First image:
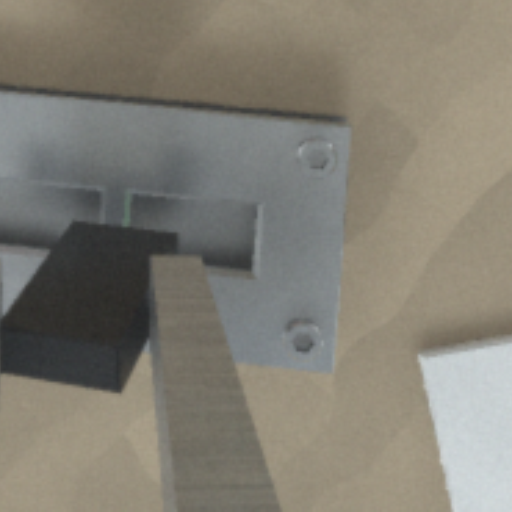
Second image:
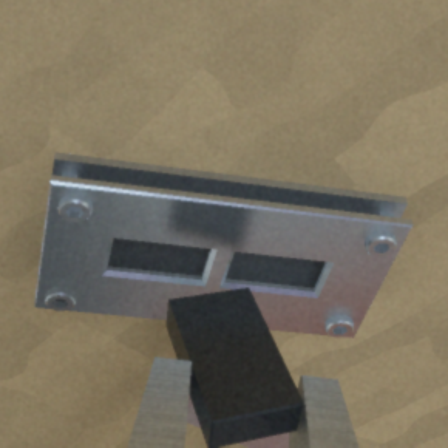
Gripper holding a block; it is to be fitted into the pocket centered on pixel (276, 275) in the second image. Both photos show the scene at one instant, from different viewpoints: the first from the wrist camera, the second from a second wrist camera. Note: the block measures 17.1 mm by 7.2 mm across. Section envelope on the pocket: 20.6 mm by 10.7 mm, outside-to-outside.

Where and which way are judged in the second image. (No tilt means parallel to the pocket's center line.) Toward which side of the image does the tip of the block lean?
Left
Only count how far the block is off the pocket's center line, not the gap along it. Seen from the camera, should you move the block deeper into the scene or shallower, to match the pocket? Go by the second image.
Deeper
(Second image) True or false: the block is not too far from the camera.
True
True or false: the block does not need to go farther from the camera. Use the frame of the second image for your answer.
False
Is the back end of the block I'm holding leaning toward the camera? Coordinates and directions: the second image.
Yes.
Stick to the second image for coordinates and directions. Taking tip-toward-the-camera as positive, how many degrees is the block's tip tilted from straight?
-8 degrees
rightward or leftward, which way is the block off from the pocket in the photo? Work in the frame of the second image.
leftward
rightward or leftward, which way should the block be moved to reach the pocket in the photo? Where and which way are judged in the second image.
rightward
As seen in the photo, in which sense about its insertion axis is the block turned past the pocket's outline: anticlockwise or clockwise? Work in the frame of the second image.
anticlockwise
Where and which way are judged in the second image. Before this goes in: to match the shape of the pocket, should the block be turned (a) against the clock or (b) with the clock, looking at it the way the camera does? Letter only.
b
